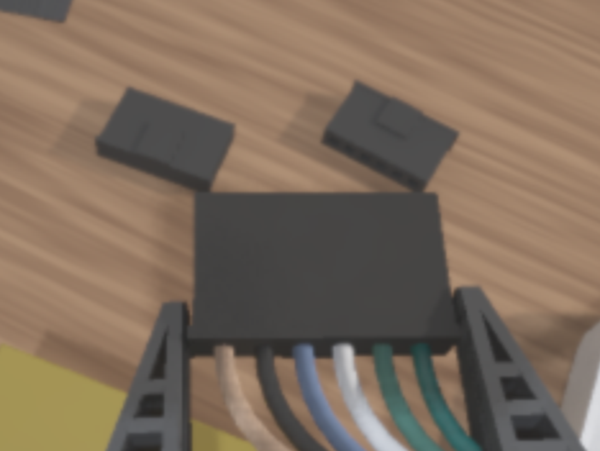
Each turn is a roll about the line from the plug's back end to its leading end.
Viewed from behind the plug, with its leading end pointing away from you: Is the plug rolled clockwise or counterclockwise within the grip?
Clockwise
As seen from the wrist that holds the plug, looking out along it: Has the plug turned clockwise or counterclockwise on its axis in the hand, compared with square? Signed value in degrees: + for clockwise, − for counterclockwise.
5
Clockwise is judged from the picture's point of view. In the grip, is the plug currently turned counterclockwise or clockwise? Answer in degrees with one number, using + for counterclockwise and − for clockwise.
-5
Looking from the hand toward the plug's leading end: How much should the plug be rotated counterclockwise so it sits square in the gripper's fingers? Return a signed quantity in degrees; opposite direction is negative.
5
